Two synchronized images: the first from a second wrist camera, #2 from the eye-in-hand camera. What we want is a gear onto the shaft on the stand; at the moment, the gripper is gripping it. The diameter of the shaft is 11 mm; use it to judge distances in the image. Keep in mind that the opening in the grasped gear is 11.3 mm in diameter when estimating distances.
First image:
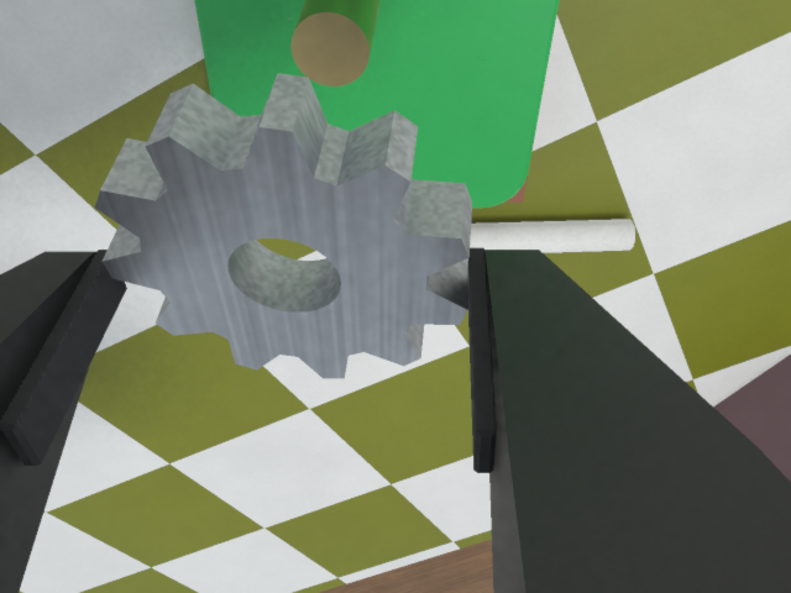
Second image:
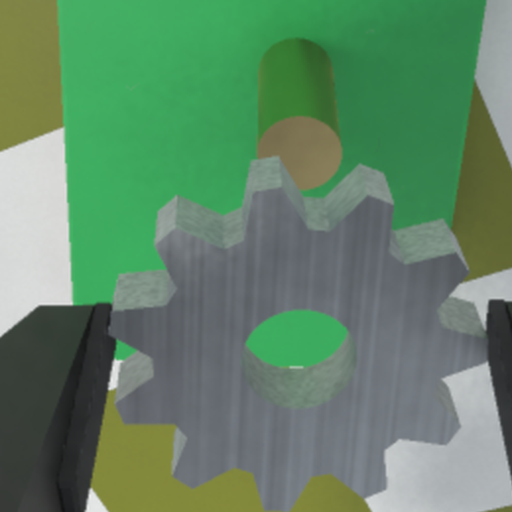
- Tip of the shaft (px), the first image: (330, 50)
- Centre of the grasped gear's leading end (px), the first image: (298, 225)
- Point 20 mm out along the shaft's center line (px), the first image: (308, 128)
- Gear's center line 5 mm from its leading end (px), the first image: (288, 260)
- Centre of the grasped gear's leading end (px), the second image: (295, 322)
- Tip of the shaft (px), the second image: (299, 154)
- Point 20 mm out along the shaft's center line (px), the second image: (303, 238)
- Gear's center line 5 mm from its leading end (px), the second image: (298, 348)
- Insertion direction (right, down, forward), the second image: [-0.04, -0.53, 0.85]
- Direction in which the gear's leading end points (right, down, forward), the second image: [-0.08, -0.43, 0.90]
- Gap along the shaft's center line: 37 mm
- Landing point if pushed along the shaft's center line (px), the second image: (289, 147)
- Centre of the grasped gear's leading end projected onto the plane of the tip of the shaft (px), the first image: (340, 57)
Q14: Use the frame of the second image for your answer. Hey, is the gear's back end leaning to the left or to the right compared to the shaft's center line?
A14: Right
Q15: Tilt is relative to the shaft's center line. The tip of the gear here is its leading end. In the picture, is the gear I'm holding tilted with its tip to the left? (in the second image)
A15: Yes
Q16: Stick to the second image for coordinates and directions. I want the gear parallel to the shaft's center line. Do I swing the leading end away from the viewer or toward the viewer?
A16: Toward
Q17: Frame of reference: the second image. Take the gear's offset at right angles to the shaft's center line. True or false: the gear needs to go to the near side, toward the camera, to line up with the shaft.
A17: False
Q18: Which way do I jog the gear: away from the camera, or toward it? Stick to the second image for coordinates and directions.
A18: away
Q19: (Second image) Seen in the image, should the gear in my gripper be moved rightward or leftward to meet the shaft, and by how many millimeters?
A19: Rightward, 1 mm
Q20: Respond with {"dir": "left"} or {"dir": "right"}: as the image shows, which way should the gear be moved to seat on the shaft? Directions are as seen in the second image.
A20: {"dir": "right"}
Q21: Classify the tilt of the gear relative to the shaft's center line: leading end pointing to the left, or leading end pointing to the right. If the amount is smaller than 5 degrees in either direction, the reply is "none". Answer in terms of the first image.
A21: none
